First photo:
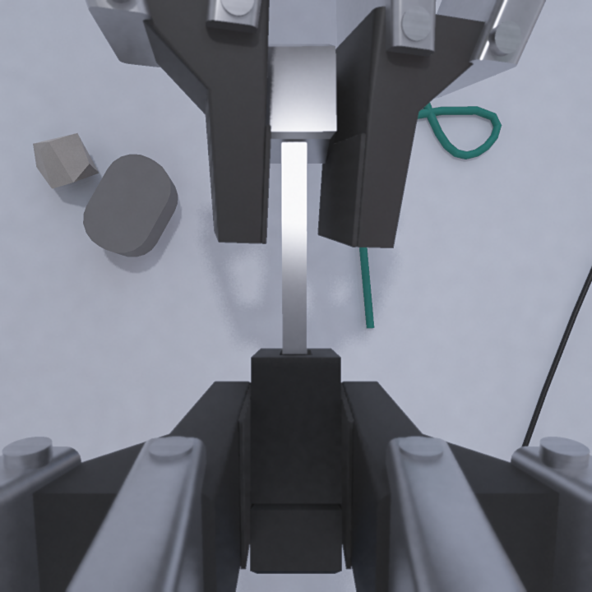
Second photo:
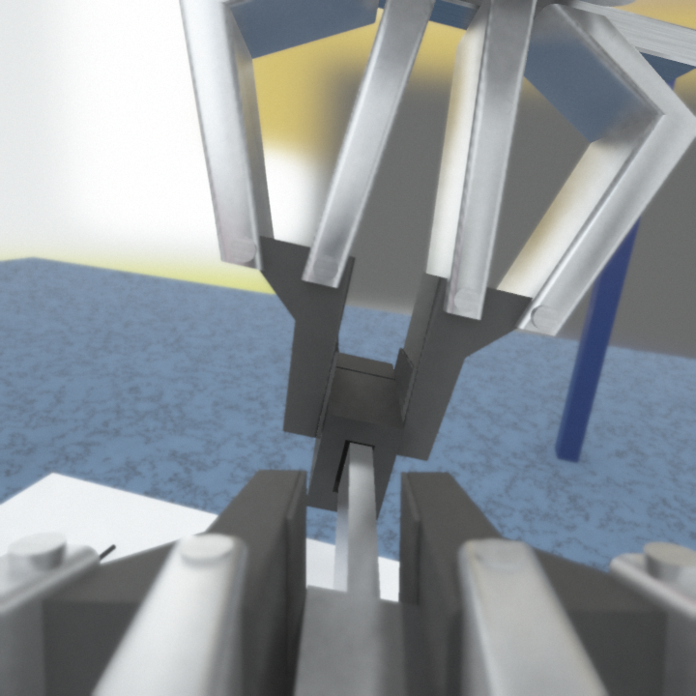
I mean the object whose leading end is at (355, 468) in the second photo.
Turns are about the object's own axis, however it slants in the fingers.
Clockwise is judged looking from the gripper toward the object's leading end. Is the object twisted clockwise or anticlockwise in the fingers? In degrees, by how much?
12 deg clockwise
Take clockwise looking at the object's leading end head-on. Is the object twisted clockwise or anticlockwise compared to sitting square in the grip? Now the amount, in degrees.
12 deg anticlockwise
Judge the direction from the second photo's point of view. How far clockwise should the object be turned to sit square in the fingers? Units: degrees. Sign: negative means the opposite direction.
-12
